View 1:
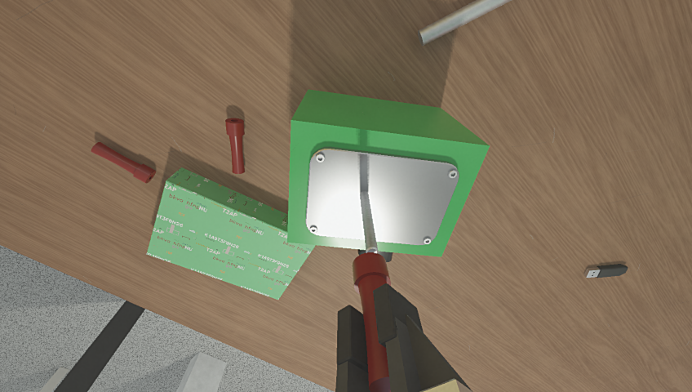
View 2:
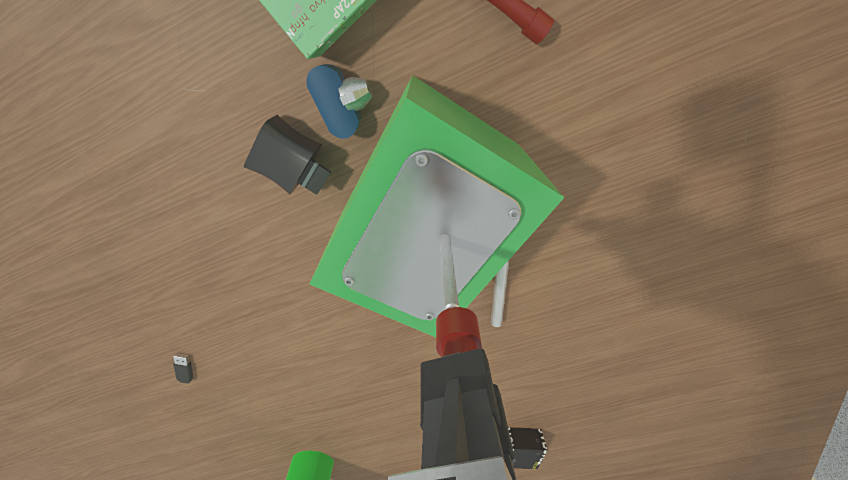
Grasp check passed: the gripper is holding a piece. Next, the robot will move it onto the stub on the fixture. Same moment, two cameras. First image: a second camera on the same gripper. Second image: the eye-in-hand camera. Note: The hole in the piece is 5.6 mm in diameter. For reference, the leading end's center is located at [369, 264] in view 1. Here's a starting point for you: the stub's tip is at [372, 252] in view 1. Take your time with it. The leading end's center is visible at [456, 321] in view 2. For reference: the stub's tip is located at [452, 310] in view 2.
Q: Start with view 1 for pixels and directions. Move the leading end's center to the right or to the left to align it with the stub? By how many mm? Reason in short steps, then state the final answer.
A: Leading end at [369, 264], stub at [372, 252]
Gap along the axis ≈ 7.3 mm
Pushed straight on, it lands at [367, 252]
Its miss has a component of 4.5 px to the left
Scale that way ≈ 2.3 px/mm
Offset = 4.5 / 2.3 = 2.0 mm
=> 2.0 mm right

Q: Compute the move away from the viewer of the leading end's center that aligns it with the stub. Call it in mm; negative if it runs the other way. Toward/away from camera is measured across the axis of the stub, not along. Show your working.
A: View 1: leading end at [369, 264], stub at [372, 252]
View 2: leading end at [456, 321], stub at [452, 310]
Let g be the gap along the axis, d the offset away from view 1's camera, and s the offset to the right in view 1
s ≈ -1.9 mm
In view 1 it looks 4.7 mm out along the axis: 0.68 g + 0.73 d + 0.01 s = 4.7
In view 2 it looks 3.8 mm out along the axis: 0.69 g - 0.27 d + 0.68 s = 3.8
Solving: g = 7.3 mm, d = -0.3 mm
=> 0.3

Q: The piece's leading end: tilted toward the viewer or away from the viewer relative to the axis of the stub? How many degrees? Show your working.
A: Leading end at [369, 264]
30 mm back along its center line: [380, 332]
If it were straight, that would be at [377, 332]
The difference has a component of 0.5 px away from the viewer
At about 1.85 px/mm, that's 0.5 / 1.85 = 0.3 mm
Its tail end leans asin(0.3 / 30) = 1° that way, so its leading end points toward the viewer
=> 1° toward

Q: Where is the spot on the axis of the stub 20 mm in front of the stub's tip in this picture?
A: [377, 289]

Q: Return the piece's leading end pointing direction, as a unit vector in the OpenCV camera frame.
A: [-0.04, -0.54, 0.84]

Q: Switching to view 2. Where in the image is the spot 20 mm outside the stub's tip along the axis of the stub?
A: [456, 355]

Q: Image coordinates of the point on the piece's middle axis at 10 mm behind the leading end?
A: [458, 345]

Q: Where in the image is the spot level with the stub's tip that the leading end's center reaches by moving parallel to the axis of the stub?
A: [454, 306]
